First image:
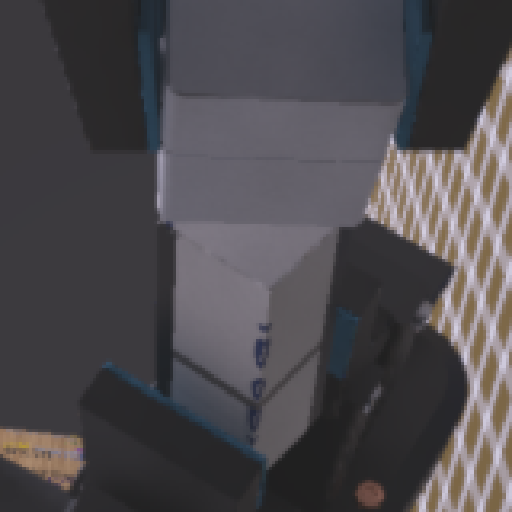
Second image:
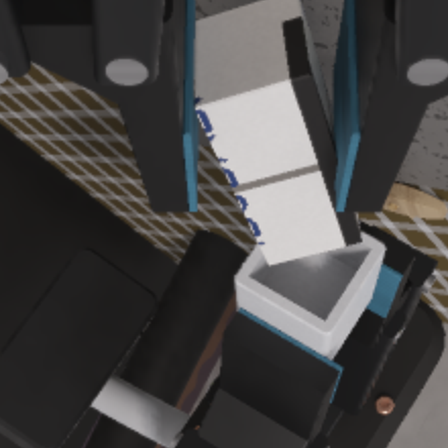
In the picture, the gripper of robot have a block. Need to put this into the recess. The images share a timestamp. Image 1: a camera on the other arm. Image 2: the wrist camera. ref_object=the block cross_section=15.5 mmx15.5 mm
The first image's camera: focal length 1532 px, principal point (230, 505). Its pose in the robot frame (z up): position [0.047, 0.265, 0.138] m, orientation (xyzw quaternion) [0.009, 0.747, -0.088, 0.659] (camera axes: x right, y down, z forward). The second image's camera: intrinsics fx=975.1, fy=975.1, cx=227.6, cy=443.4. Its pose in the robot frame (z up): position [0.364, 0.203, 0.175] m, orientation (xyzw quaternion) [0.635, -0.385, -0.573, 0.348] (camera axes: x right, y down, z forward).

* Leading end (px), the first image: (256, 215)
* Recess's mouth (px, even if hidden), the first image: (260, 132)
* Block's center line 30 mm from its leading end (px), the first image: (240, 385)
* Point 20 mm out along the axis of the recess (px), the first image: (243, 221)
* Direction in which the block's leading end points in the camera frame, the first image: [0.05, -0.56, -0.83]
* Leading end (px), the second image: (310, 216)
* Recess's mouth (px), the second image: (310, 262)
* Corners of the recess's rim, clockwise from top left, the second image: (295, 205), (371, 248), (325, 321), (248, 276)
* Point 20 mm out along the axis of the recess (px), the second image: (315, 213)
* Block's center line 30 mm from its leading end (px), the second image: (262, 88)
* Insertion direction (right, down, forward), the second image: [0.04, 0.21, 0.98]
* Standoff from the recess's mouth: 15.6 mm
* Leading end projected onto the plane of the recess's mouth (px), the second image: (306, 254)
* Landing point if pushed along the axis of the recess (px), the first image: (270, 146)
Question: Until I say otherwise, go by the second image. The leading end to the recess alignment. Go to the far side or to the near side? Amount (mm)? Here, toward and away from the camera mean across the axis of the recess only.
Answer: Near side, 1.6 mm
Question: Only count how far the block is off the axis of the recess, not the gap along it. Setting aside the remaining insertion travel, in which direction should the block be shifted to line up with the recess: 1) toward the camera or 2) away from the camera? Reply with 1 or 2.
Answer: 1
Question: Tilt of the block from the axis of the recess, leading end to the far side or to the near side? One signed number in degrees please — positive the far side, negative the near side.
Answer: -9
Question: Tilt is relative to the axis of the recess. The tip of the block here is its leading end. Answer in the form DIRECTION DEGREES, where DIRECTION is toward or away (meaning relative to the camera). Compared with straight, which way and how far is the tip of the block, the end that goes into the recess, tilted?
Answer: toward 9
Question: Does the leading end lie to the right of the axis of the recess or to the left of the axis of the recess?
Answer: Left
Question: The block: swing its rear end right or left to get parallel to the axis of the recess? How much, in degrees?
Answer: Right, 16°
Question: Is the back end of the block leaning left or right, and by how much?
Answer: Left, 16°
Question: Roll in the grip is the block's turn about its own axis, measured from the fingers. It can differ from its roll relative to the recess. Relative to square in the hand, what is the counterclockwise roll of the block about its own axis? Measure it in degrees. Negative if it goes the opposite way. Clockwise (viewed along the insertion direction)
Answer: +5
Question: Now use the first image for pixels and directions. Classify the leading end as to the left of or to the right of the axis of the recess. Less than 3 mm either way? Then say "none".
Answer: none
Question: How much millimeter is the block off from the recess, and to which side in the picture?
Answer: 1.3 mm to the right
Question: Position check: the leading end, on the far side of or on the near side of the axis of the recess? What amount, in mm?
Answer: Near side, 1.2 mm
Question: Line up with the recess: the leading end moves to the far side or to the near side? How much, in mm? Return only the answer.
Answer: Far side, 1.2 mm
